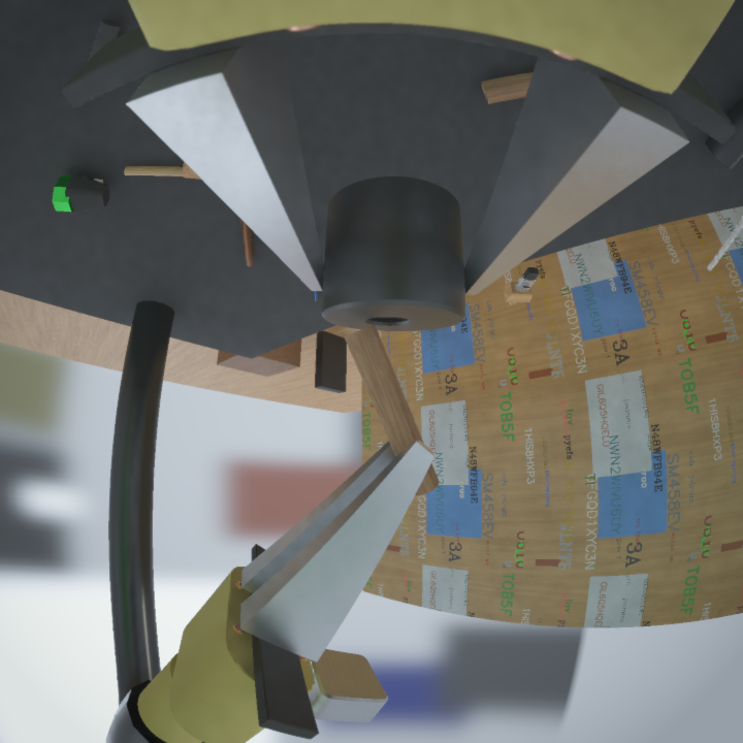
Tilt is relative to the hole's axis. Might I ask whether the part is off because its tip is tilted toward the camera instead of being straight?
Yes

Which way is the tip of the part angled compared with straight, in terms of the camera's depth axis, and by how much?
Toward the camera, 10°

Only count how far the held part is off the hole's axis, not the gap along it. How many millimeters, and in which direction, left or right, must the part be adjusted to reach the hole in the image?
11.9 mm, right

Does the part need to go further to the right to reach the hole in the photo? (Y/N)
Y

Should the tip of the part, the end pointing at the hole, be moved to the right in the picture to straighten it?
Yes

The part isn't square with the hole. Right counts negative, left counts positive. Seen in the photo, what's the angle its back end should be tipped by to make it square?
24°
